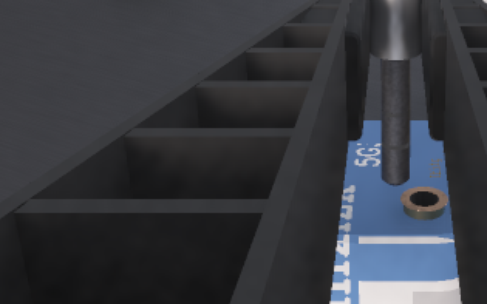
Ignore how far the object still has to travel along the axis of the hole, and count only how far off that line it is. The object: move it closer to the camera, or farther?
Farther

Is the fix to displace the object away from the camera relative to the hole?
Yes

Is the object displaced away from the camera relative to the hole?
No

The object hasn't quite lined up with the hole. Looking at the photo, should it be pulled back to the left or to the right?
It should be pulled back to the right.

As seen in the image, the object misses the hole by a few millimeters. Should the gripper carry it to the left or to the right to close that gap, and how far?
To the right, 6 mm
